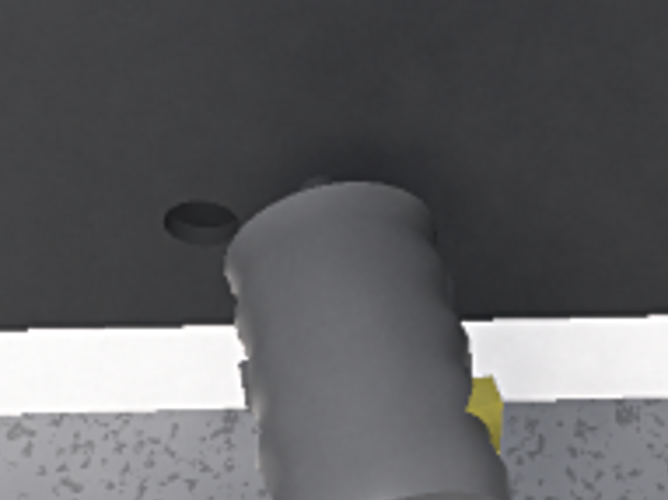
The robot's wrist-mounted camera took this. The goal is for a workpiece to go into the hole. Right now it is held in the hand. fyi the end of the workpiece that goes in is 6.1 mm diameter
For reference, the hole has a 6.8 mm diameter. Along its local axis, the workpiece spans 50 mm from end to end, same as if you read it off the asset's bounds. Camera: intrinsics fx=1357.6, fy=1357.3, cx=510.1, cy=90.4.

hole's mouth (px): [201, 223]
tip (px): [318, 189]
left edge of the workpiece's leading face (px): [298, 191]
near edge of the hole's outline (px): [202, 201]
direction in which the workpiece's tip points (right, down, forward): [-0.27, -0.72, 0.64]
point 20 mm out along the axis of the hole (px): [176, 424]
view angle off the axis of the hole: 54°
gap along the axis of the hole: 4 mm
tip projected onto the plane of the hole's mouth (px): [320, 155]
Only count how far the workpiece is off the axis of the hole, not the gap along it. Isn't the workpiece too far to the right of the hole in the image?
Yes
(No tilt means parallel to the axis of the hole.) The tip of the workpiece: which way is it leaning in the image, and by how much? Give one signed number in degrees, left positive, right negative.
12°
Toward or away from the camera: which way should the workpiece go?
Away from the camera
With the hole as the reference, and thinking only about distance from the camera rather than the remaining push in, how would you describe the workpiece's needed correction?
Further from the camera
